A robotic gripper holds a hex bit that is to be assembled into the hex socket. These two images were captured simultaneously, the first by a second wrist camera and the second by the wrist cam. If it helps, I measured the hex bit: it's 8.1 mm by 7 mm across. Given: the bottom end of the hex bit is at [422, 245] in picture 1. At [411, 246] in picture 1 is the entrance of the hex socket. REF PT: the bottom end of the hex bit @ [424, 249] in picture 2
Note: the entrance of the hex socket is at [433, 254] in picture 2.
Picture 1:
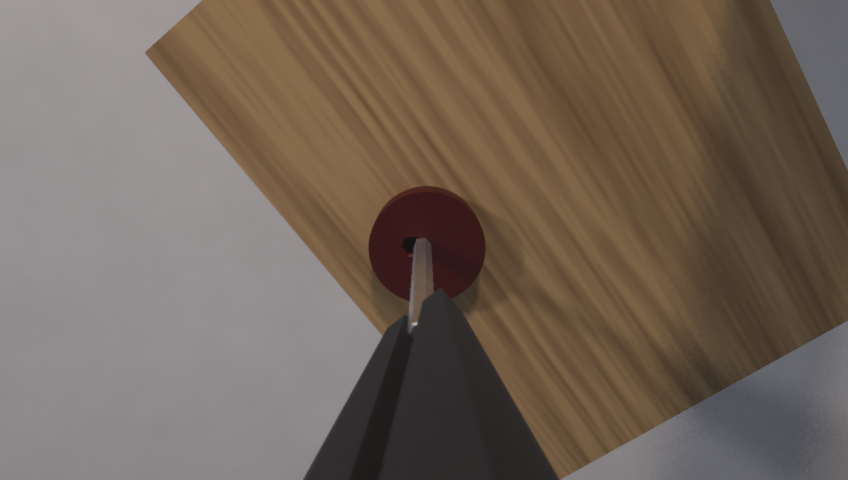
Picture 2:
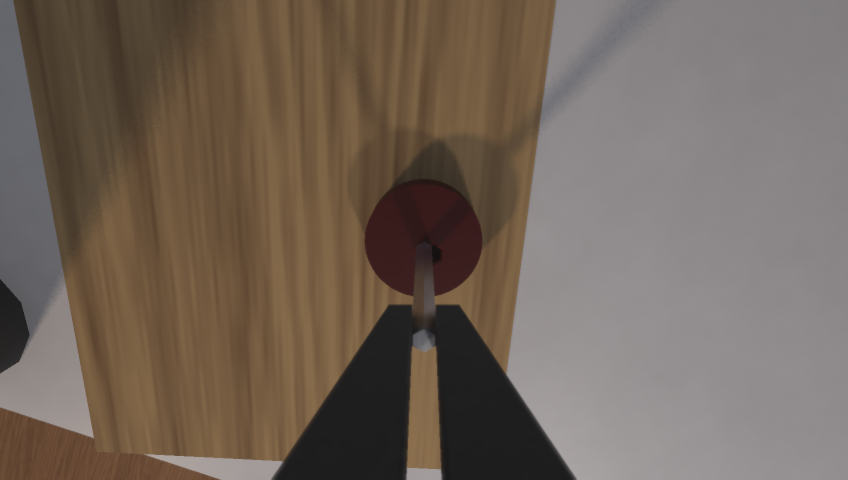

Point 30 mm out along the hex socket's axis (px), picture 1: [409, 269]
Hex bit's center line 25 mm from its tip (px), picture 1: [422, 263]
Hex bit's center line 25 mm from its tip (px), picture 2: [424, 267]
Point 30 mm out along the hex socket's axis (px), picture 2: [434, 278]
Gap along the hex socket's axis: 0.02 cm
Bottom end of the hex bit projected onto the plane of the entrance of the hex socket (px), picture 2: [424, 249]
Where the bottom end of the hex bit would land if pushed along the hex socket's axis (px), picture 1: [422, 245]

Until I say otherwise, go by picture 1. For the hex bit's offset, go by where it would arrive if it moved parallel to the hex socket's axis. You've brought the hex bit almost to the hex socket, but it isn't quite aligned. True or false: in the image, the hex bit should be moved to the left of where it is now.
True

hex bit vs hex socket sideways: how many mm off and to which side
4.9 mm, right

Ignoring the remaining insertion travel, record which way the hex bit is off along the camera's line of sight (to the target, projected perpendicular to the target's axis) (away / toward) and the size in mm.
Toward, 1.0 mm

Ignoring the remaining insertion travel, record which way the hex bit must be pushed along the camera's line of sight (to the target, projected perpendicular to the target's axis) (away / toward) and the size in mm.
Away, 1.0 mm

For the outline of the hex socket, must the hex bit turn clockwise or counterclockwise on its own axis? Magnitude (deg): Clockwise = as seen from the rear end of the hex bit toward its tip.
2.8° clockwise

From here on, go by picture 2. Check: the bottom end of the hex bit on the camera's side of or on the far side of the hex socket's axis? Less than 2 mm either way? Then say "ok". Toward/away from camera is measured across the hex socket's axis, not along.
Camera's side

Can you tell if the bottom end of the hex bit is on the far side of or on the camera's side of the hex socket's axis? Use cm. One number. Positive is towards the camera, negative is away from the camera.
0.27
